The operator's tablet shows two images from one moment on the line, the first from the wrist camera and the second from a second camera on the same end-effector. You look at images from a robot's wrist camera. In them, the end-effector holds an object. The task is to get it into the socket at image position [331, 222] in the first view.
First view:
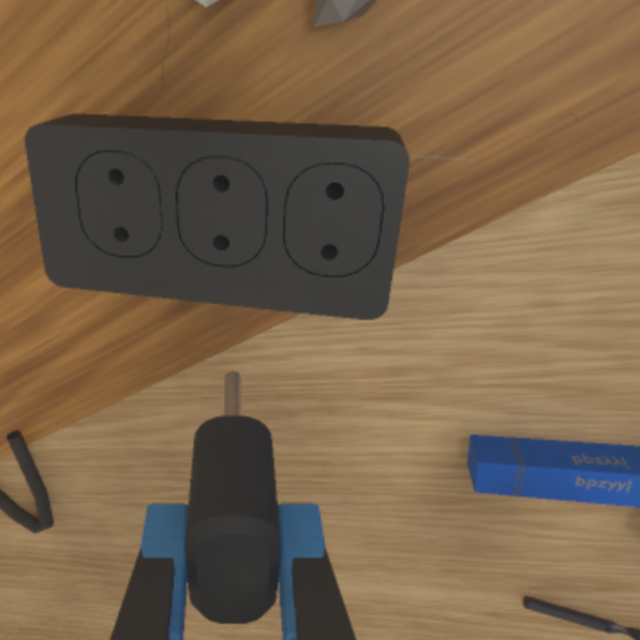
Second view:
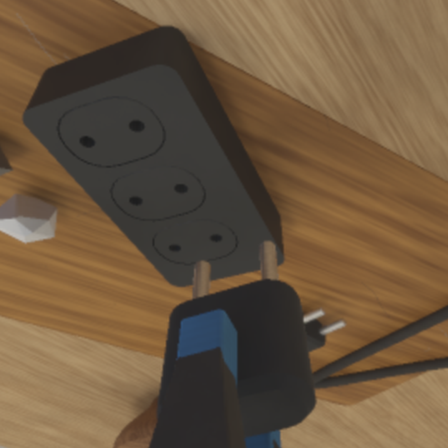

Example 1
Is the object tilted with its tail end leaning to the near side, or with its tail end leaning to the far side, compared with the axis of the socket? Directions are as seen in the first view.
Far side

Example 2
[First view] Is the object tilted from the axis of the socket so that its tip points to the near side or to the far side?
Near side

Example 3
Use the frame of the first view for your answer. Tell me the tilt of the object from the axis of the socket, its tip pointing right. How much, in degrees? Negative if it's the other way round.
-13

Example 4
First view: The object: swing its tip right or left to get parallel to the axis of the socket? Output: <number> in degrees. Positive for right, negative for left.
13

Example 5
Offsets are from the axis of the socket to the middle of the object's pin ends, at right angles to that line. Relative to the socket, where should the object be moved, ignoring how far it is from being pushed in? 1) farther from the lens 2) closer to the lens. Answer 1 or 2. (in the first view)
2
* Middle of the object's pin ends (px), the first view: (233, 405)
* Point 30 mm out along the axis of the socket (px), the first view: (327, 263)
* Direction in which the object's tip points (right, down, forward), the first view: [0.00, -0.49, 0.87]
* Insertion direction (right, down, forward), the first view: [0.21, -0.41, 0.89]
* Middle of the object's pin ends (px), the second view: (234, 255)
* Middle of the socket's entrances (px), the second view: (111, 134)
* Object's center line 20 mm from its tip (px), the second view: (234, 315)
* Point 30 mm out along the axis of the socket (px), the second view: (92, 204)
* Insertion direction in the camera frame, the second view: [0.00, -0.67, 0.74]
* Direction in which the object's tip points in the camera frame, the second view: [0.00, -0.49, 0.87]
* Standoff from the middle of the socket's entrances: 43.7 mm
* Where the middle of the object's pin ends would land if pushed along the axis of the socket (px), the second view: (233, 145)
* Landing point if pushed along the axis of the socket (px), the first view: (260, 320)
